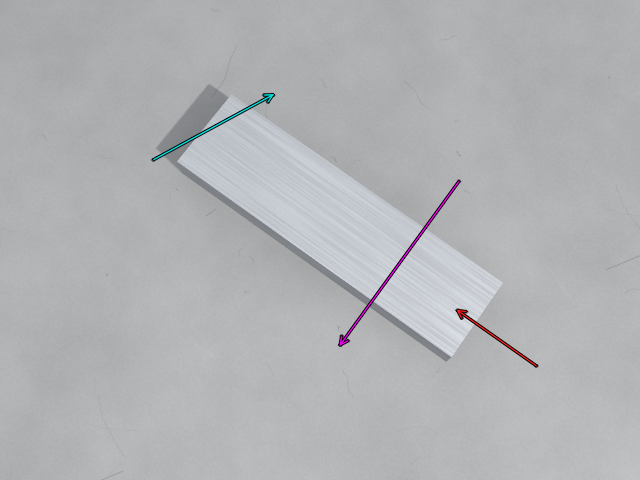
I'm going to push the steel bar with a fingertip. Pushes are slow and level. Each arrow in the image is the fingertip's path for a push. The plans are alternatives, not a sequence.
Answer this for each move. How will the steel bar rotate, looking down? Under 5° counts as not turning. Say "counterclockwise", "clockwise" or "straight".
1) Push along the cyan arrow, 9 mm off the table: clockwise
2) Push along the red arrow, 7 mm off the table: straight
